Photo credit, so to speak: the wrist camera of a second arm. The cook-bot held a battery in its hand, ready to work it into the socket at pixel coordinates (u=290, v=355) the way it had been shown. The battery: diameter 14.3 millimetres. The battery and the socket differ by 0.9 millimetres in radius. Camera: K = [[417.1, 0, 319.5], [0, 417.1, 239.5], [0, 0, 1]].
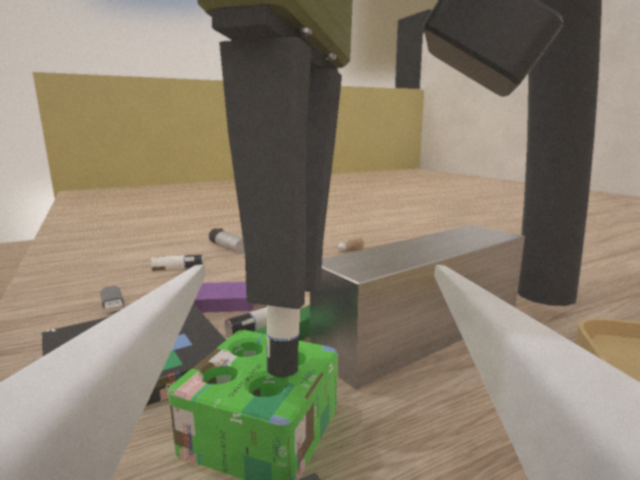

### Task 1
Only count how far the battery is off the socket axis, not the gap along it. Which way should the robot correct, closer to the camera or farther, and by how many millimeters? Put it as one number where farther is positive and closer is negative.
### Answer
+16 mm

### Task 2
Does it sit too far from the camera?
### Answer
No.

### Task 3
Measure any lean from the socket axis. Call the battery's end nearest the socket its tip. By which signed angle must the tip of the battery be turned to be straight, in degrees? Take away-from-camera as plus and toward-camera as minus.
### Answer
+5°

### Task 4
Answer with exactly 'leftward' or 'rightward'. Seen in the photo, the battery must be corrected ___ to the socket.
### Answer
rightward

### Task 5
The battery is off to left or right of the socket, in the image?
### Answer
Left

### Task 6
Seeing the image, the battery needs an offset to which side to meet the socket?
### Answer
The right

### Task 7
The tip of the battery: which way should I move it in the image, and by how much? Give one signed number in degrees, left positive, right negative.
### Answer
-2°

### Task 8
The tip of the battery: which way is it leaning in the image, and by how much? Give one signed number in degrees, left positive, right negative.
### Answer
2°

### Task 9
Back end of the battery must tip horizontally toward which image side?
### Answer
Left
